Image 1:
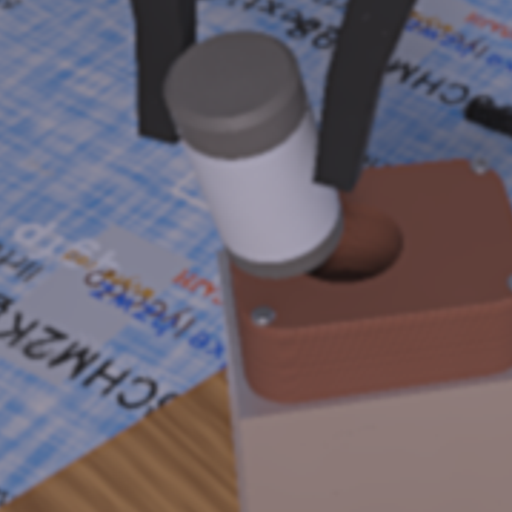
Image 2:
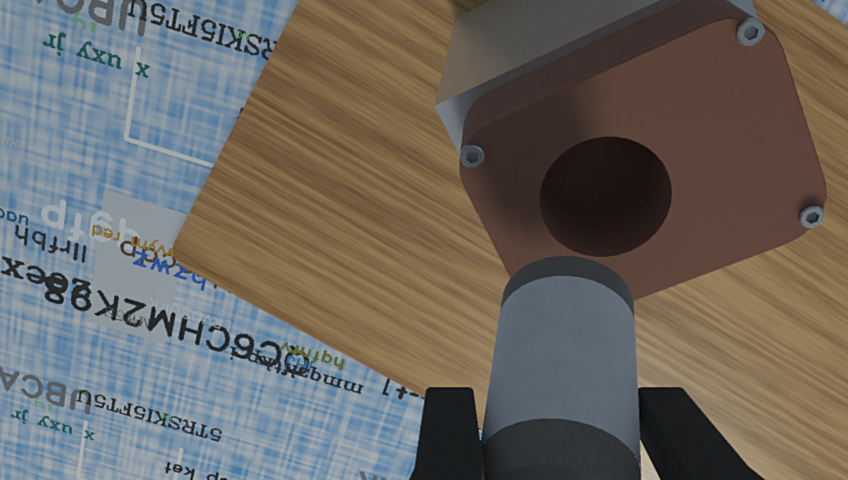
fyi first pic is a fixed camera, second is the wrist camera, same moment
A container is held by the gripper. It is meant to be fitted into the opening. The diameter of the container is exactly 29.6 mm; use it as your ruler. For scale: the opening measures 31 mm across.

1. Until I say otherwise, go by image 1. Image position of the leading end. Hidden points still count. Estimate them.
[285, 233]

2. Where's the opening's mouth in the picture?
[344, 241]

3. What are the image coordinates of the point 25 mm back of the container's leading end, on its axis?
[263, 170]

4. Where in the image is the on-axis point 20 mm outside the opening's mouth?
[343, 184]

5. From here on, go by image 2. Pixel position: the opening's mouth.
[605, 198]

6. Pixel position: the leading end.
[567, 300]

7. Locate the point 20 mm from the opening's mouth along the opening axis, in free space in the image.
[616, 234]

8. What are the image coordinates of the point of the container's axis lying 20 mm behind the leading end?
[563, 364]

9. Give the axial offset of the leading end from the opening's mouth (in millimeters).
17.0

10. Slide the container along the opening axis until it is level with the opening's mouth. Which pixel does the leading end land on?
[561, 266]

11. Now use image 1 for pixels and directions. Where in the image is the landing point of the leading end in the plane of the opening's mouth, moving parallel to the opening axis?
[287, 282]

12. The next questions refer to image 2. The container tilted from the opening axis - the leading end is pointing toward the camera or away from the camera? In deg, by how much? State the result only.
10.2° toward

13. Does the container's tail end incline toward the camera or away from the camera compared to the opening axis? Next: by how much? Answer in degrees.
10.2° away

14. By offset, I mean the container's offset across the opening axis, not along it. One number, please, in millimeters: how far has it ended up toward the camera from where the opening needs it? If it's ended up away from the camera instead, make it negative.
-15.2 mm

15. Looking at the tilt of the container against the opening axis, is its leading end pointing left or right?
Right

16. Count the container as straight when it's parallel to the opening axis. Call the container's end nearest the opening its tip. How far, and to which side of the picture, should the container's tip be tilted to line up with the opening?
8.9° to the left

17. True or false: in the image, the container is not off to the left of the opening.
False

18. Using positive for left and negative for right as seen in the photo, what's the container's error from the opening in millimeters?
+13.7 mm
